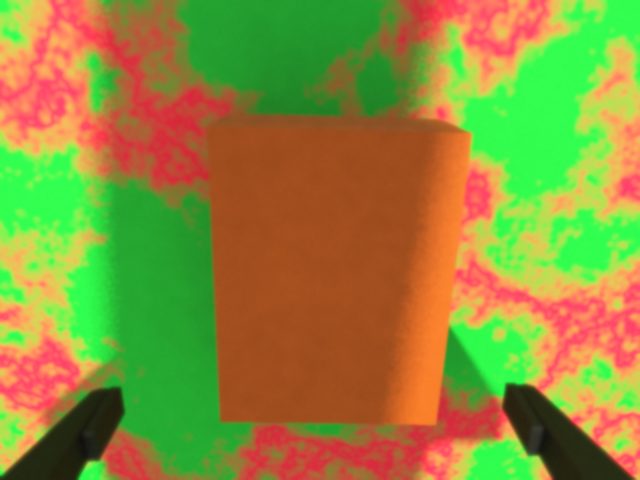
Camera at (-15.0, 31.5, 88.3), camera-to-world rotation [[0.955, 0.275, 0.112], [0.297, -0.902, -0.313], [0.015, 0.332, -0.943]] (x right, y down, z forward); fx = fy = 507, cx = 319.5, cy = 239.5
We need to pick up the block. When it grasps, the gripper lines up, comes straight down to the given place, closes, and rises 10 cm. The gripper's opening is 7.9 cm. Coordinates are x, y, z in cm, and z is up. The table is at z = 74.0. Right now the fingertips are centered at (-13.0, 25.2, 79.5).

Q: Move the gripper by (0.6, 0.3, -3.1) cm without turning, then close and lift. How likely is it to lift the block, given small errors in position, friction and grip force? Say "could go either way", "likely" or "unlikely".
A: likely

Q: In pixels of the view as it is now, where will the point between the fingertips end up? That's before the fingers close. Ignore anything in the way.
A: (340, 321)
